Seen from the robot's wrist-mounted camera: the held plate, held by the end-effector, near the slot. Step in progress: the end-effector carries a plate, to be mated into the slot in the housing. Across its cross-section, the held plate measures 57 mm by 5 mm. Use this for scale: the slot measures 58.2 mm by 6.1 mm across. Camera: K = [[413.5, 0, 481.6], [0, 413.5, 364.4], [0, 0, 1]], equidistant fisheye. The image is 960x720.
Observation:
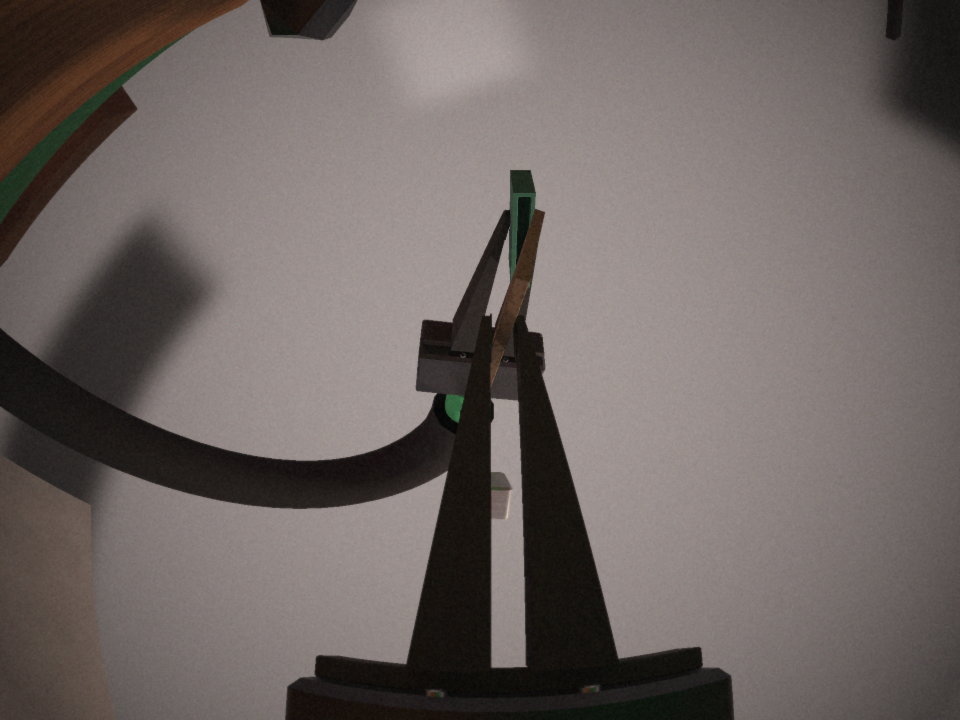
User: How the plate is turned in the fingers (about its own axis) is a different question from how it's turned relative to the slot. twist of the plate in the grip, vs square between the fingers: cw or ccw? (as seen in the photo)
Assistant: cw
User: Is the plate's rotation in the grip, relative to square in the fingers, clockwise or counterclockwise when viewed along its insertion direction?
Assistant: Clockwise
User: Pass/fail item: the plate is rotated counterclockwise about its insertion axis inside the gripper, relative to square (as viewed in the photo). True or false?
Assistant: False
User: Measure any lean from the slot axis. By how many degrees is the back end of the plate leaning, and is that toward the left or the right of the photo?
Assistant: 10°, toward the left.
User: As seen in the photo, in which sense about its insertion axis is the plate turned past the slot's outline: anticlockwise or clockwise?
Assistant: clockwise
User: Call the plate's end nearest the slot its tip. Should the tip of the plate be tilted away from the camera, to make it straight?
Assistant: No
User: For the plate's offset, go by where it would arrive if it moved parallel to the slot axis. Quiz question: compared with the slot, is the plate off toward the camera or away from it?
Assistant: Toward it
